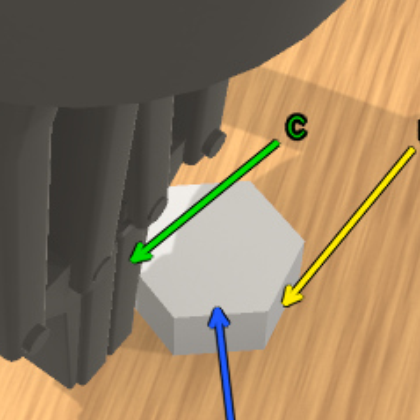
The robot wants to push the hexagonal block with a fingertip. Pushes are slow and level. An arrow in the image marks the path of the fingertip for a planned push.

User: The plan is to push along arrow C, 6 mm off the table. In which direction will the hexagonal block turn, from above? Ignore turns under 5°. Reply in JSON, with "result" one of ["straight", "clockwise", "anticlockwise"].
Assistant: {"result": "anticlockwise"}
